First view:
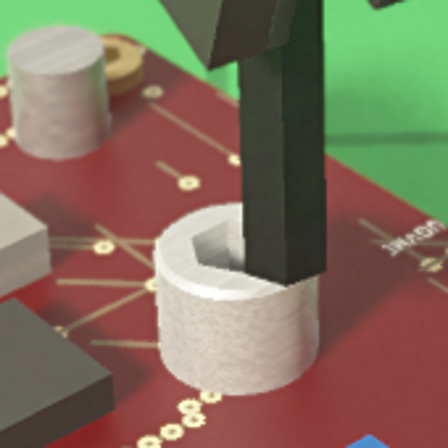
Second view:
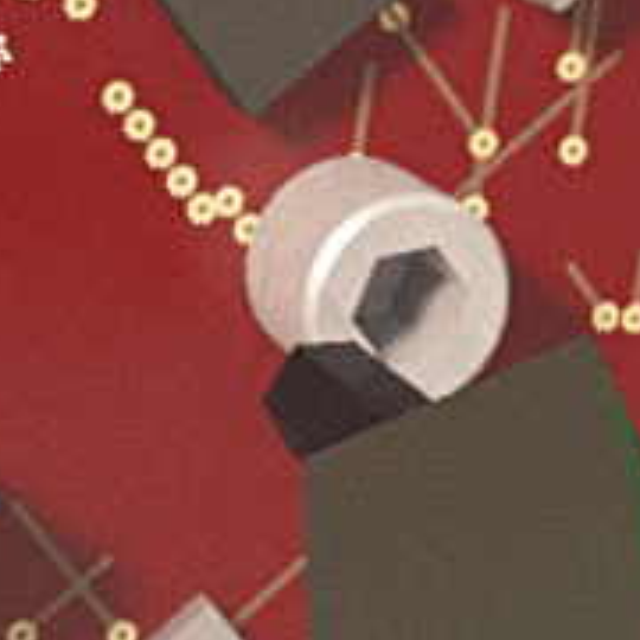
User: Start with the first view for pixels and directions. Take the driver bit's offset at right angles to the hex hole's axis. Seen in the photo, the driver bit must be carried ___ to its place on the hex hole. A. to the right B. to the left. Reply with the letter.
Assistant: B

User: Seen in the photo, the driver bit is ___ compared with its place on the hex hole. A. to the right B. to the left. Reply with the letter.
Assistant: A

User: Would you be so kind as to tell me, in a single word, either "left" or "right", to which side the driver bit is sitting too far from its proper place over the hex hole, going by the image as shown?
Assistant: right

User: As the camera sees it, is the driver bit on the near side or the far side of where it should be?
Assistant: the near side

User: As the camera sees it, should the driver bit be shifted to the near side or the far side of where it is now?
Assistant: the far side

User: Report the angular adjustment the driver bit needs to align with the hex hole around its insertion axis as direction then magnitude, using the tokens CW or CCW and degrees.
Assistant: CCW 8.9

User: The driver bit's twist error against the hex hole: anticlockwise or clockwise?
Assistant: The twist error is clockwise.
